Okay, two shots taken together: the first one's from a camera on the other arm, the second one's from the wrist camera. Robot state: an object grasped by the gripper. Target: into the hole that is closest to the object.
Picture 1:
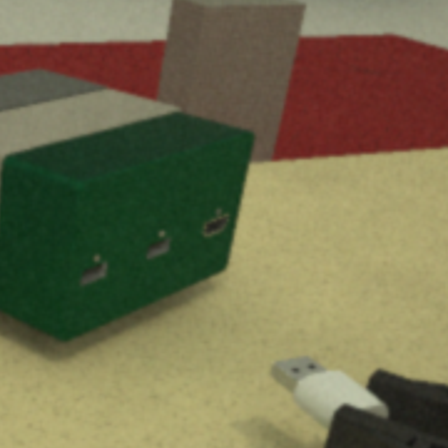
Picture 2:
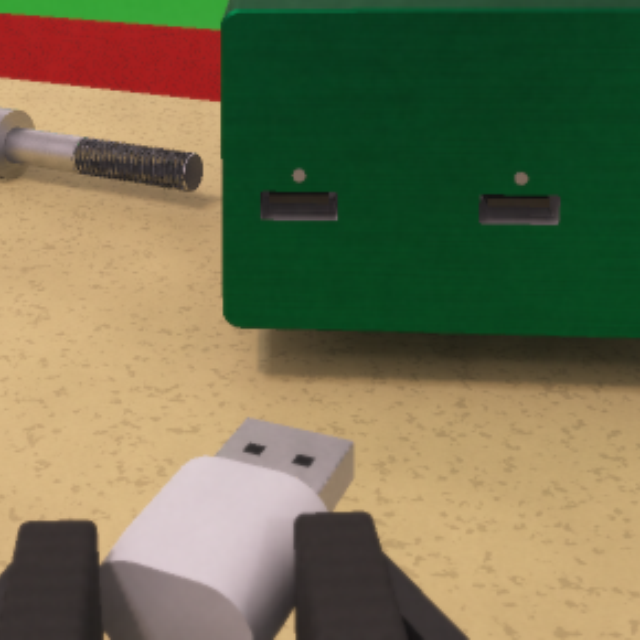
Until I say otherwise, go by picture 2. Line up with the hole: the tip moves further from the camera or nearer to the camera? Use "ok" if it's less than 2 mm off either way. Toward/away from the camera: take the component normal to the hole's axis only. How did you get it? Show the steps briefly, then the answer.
Picture 2: tip at (300, 446), hole at (298, 206)
Picture 1: tip at (288, 365), hole at (94, 273)
Let g be the gap along the axis, d the offset away from picture 2's camera, and s the offset to the right in picture 2
s ≈ -0.2 mm
In picture 2 it looks 25.1 mm out along the axis: 0.32 g + 0.95 d = 25.1
In picture 1 it looks 58.9 mm out along the axis: 0.84 g + 0.26 d + 0.47 s = 58.9
Solving: g = 69.3 mm, d = 3.1 mm
=> nearer
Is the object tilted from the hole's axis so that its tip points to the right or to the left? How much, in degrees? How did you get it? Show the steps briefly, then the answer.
Tip at (300, 446)
20 mm back along its center line: (218, 556)
If it were straight, that would be at (301, 564)
The difference has a component of 83.9 px to the left
At about 11.25 px/mm, that's 83.9 / 11.25 = 7.5 mm
Its back end leans asin(7.5 / 20) = 22° that way, so its tip points to the right
=> right, 22°
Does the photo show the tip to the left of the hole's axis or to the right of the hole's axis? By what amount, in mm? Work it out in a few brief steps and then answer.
Tip at (300, 446), hole at (298, 206)
Gap along the axis ≈ 69.3 mm
Pushed straight in, it lands at (297, 223)
Its miss has a component of 1.3 px to the left
Scale that way ≈ 6.24 px/mm
Offset = 1.3 / 6.24 = 0.2 mm
=> left, 0.2 mm
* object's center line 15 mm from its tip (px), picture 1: (324, 393)
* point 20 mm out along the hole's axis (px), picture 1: (145, 294)
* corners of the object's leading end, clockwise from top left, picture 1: (272, 361), (307, 354), (303, 368), (268, 375)
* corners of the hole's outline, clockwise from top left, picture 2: (260, 191), (337, 192), (337, 221), (260, 219)
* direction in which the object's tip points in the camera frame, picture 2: [0.47, -0.25, 0.85]
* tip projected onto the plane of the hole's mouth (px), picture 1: (92, 282)
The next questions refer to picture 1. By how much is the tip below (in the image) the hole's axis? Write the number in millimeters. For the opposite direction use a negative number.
2.7
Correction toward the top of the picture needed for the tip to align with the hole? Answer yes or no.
yes
